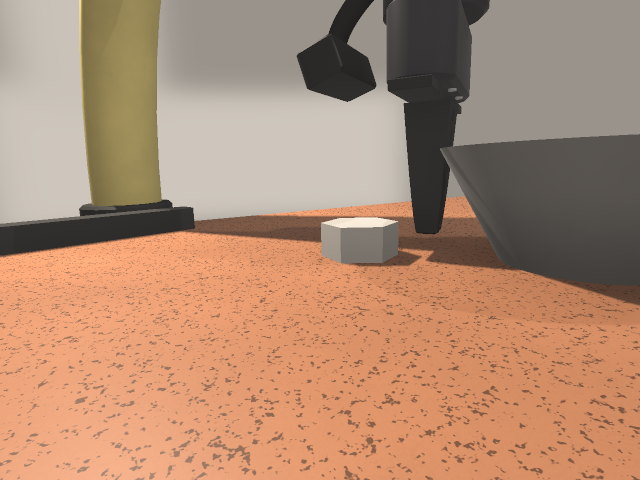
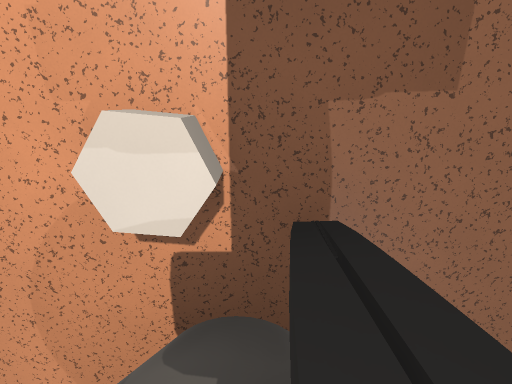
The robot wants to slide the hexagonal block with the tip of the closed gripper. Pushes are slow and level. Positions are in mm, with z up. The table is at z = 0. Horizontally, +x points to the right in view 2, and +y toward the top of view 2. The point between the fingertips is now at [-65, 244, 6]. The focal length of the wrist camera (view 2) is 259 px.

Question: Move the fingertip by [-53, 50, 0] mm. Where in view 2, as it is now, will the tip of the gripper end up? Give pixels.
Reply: [171, 105]

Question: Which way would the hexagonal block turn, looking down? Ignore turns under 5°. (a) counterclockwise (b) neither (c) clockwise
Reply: a
